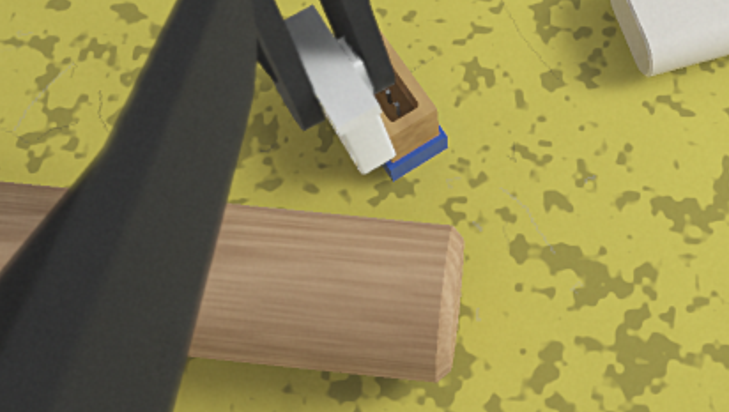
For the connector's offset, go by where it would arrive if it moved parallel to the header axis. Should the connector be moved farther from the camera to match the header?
Yes
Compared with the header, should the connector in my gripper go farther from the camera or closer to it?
It should go farther from the camera.
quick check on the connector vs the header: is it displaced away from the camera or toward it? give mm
toward the camera, 21.2 mm
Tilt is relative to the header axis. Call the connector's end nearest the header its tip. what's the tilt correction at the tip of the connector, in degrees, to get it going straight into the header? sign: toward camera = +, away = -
-7°
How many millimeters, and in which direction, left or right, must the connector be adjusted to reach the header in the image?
5.9 mm, right
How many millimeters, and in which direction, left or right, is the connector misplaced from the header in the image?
5.9 mm, left
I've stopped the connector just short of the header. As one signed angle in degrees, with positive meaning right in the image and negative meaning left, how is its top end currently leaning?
-5°
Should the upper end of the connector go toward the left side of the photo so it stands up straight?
No
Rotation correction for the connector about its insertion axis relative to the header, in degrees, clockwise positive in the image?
-2
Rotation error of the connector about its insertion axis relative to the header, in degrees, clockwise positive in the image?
+2
